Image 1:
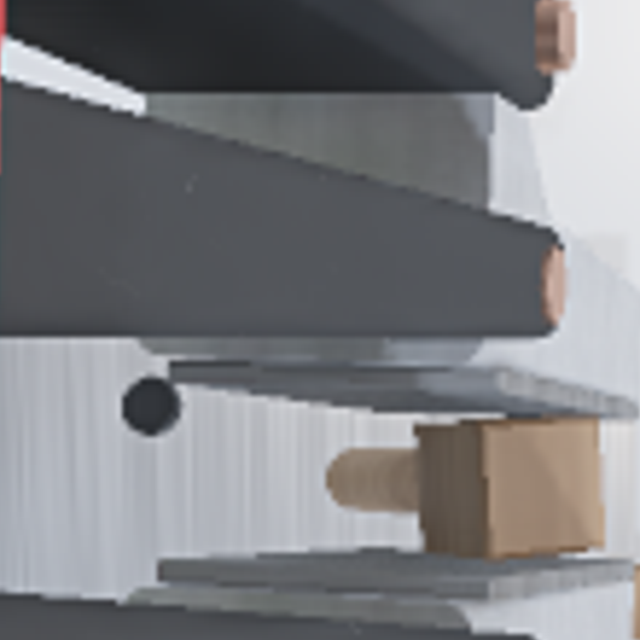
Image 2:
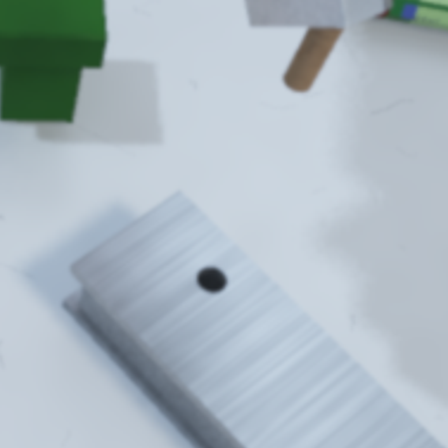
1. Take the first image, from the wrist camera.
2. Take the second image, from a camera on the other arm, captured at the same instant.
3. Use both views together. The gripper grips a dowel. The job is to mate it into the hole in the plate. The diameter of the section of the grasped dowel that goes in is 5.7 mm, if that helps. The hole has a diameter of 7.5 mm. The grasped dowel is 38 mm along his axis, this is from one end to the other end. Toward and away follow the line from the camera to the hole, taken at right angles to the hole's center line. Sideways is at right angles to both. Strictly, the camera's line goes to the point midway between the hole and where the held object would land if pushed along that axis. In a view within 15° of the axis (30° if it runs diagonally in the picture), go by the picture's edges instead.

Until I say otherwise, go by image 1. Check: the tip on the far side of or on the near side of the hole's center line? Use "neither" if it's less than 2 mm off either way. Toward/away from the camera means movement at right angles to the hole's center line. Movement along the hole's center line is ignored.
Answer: neither
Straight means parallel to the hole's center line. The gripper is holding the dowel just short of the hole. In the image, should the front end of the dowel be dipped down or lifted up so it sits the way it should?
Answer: up
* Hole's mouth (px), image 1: (152, 406)
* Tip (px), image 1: (355, 479)
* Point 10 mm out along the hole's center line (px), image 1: (174, 415)
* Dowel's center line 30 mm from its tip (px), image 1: (497, 484)
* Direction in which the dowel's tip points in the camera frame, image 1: [-0.50, -0.01, 0.87]
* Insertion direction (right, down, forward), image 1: [-0.48, -0.13, 0.87]
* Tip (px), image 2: (297, 81)
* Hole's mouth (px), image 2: (211, 279)
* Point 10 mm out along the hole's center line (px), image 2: (221, 257)
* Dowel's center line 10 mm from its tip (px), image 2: (318, 42)
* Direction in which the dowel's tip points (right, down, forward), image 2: [-0.15, 0.50, 0.85]
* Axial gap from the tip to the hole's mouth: 71.0 mm
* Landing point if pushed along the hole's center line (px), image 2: (213, 275)
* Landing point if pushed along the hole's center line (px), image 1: (147, 398)
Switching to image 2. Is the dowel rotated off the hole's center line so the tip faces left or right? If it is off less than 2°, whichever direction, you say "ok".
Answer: Left
